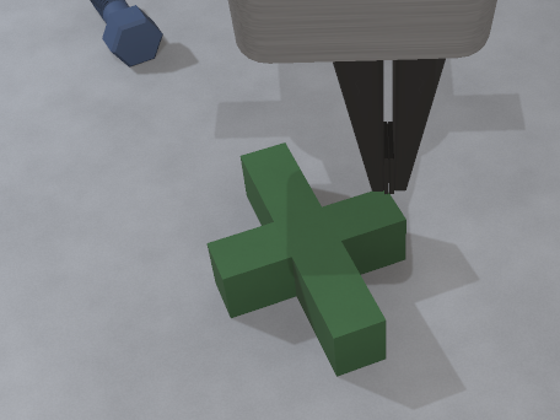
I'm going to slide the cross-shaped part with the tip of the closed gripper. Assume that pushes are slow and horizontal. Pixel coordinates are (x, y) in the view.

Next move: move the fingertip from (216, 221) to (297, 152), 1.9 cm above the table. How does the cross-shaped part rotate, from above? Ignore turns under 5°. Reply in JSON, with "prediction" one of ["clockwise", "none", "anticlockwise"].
{"prediction": "clockwise"}
